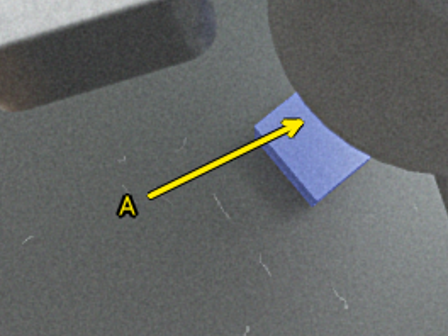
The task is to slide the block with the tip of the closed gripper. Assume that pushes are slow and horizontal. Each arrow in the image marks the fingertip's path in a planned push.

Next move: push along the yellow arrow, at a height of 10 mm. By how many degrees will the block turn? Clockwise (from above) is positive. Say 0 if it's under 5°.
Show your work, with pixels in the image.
The push goes from (150, 195) to (299, 122).
In the image, it goes mostly right.
The center of mass is at (312, 144).
The push's line passes above the center of mass.
Pushing right, above the center of mass, turns it clockwise.
Answer: 43
